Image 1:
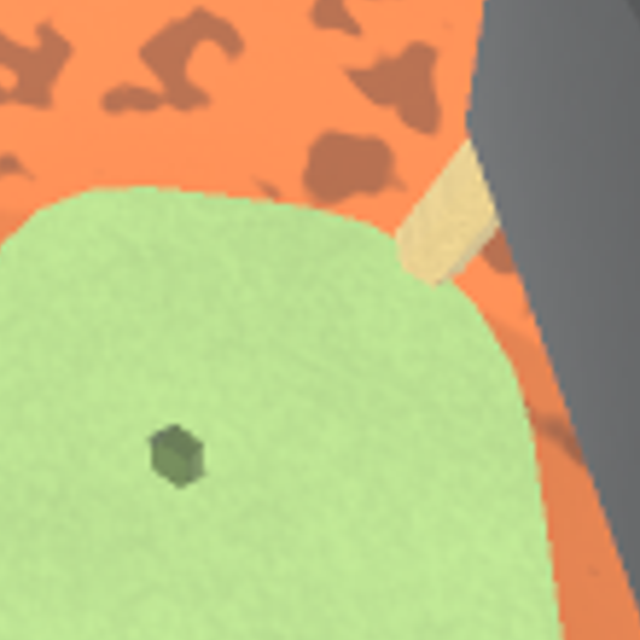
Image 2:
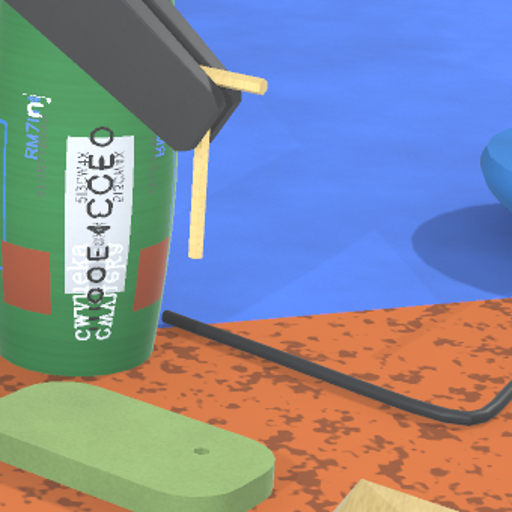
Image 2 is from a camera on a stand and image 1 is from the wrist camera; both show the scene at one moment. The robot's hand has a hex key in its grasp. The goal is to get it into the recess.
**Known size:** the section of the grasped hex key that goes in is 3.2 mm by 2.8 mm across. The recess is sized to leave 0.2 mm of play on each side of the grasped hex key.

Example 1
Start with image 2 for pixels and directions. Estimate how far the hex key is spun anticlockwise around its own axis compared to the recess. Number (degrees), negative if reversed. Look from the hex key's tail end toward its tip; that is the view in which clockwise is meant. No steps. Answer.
3

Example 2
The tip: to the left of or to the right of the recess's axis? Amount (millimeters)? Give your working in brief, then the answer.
Tip at [195, 256], recess at [201, 451]
Gap along the axis ≈ 43.2 mm
Pushed straight in, it lands at [184, 451]
Its miss has a component of 17.3 px to the left
Scale that way ≈ 4.76 px/mm
Offset = 17.3 / 4.76 = 3.6 mm
=> left, 3.6 mm
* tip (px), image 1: [426, 254]
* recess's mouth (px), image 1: [177, 455]
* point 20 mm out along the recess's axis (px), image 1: [255, 346]
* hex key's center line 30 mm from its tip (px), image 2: [203, 111]
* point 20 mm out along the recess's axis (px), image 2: [207, 363]
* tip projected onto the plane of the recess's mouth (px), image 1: [224, 510]
